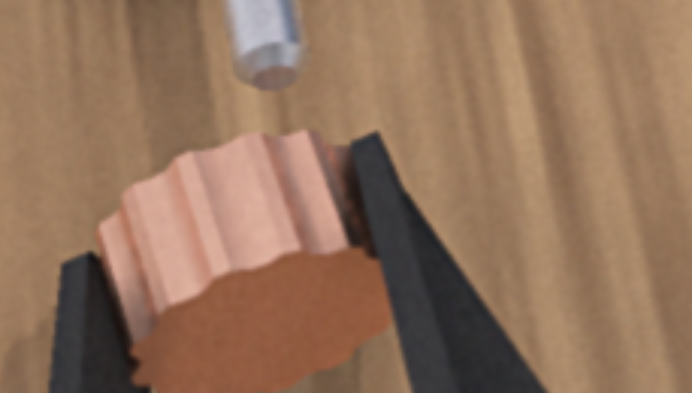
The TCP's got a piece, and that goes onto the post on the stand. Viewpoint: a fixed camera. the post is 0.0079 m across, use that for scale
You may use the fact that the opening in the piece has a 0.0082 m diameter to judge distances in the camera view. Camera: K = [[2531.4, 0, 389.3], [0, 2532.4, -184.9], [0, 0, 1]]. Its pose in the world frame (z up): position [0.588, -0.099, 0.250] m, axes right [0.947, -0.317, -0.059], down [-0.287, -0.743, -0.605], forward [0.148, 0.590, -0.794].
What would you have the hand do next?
Tilt the piece's rear end 8° left, pivoting on its leading end. Move the piece 6.6 mm right and 6.8 mm closer to the camera. Then guide it straight on.
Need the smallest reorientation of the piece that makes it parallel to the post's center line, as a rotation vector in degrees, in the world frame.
[0, 0, -8]
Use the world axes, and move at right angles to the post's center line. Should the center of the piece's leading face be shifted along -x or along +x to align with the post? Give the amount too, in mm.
6.6 mm +x
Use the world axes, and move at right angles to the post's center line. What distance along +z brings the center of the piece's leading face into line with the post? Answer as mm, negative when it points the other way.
+6.7
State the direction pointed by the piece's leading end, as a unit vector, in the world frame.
[0.00, 1.00, 0.01]
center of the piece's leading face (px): [231, 212]
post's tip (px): [275, 78]
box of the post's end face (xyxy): [252, 65, 297, 91]
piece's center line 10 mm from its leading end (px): [260, 299]
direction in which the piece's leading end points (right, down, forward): [-0.32, -0.75, 0.59]
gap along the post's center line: 10.1 mm
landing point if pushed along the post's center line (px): [216, 126]
